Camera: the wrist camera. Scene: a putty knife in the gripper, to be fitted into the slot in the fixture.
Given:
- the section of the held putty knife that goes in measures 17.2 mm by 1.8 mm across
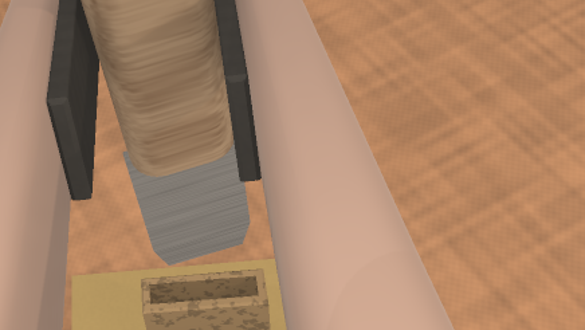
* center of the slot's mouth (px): (203, 290)
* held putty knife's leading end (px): (204, 252)
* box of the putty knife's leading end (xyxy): [167, 239, 242, 265]
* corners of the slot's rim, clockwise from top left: (149, 284), (255, 275), (258, 295), (150, 304)
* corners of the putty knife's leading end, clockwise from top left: (167, 261), (240, 239), (242, 243), (168, 265)
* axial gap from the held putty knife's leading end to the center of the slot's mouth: 0.69 cm
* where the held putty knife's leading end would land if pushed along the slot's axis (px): (208, 272)

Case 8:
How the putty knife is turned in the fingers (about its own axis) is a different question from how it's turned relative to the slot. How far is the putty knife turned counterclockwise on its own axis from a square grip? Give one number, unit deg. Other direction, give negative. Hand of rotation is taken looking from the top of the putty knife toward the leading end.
11.7

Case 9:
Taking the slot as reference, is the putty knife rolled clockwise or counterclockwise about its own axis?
counterclockwise

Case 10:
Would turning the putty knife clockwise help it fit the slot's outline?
Yes.

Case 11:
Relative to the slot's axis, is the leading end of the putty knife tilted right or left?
right

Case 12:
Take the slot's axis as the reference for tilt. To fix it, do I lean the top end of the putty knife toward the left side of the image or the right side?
Right side

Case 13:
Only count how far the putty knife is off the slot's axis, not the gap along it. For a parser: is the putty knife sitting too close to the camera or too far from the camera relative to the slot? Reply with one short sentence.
It is too far from the camera.

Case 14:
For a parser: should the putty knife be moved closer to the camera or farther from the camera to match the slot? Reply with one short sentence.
It should be moved closer to the camera.

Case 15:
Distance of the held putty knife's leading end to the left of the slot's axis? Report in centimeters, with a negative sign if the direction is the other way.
-0.13

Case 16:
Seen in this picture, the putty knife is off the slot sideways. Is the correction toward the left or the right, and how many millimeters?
Toward the left, 1.3 mm

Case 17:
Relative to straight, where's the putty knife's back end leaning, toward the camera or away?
It's leaning toward the camera.
